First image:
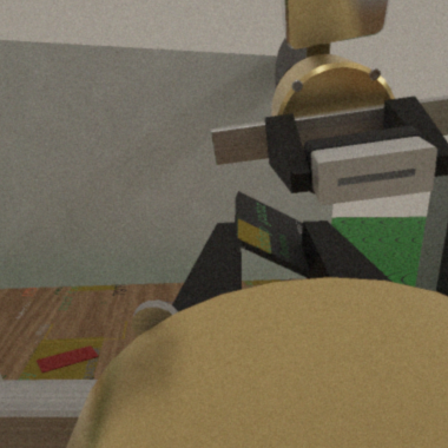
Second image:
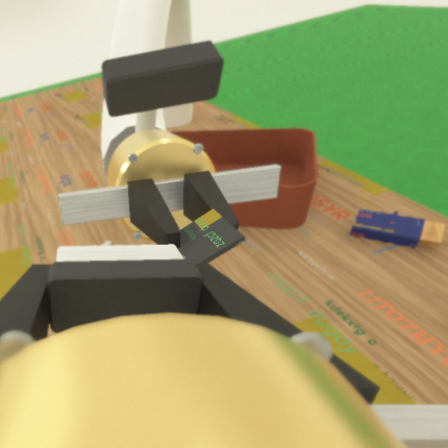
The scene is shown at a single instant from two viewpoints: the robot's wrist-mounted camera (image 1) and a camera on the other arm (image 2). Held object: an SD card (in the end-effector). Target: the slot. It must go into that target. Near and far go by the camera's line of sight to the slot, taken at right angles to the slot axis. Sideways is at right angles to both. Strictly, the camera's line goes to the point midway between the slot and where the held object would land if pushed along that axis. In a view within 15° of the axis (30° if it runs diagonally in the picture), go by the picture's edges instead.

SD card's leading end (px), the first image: x=271, y=210
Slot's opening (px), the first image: x=376, y=177
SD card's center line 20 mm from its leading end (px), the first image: x=276, y=239
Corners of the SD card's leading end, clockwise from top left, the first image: x=238, y=190, x=306, y=224, x=302, y=229, x=235, y=196
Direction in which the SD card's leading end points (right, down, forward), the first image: [0.03, -0.49, 0.87]
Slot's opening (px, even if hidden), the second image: x=116, y=267
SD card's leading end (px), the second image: x=213, y=257
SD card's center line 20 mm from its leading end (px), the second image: x=196, y=236
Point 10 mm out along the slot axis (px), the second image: x=113, y=255
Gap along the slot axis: 11.1 mm
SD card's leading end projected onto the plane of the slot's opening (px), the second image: x=224, y=270
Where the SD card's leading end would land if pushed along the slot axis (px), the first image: x=268, y=197

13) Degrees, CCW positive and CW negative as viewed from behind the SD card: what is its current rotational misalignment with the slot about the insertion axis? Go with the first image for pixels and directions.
-35°

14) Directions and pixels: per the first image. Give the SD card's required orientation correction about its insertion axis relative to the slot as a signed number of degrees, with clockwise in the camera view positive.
-35°

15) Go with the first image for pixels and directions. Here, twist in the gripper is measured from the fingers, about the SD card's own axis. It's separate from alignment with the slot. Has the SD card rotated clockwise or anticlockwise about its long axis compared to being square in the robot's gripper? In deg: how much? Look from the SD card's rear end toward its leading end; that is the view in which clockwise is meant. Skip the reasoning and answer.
29° clockwise

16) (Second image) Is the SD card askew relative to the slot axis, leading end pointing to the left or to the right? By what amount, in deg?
0°
